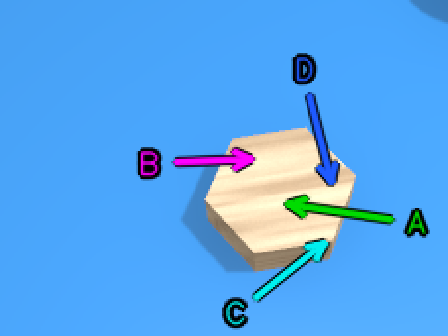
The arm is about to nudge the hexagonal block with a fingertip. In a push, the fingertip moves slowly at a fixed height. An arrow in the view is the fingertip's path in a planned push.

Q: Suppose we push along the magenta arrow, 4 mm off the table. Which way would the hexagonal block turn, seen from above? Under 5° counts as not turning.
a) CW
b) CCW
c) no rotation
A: a

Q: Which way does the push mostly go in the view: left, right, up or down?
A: right

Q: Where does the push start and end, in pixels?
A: From (176, 162) to (250, 159)
